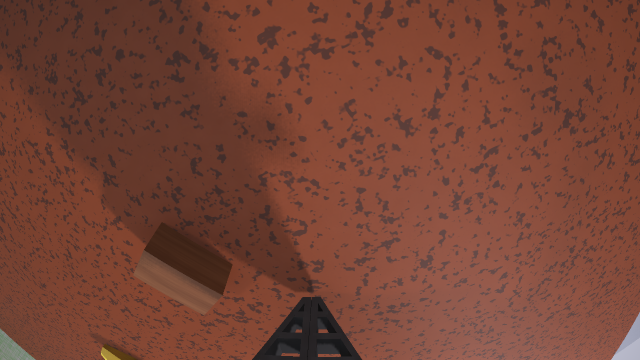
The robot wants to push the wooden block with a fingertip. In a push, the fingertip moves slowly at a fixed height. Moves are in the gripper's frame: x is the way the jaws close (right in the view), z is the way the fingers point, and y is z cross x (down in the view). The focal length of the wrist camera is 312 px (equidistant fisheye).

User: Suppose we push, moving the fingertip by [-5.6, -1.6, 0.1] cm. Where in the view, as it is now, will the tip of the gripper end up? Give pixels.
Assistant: [189, 274]

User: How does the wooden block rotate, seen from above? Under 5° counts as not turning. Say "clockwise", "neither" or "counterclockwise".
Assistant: clockwise
